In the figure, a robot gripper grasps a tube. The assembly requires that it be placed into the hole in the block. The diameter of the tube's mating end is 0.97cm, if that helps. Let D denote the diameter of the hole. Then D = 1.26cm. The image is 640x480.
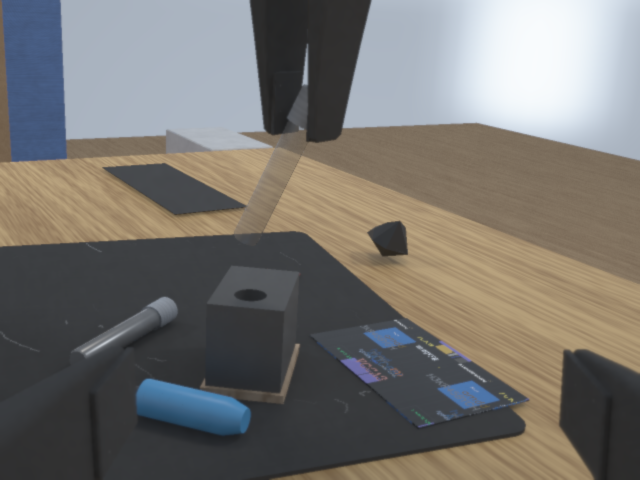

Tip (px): (244, 239)
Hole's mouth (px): (250, 295)
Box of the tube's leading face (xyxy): [234, 233, 255, 245]
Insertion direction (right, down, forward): [-0.06, 0.95, 0.30]
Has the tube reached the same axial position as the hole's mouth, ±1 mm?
No
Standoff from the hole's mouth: 21.9 mm
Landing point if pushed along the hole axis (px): (243, 293)
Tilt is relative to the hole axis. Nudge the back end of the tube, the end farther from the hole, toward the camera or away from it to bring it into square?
Away from it
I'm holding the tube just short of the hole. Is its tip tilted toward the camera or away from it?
Away from the camera.
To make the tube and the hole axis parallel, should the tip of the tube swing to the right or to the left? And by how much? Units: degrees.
Right, 23 deg
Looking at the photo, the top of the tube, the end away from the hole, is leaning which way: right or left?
right
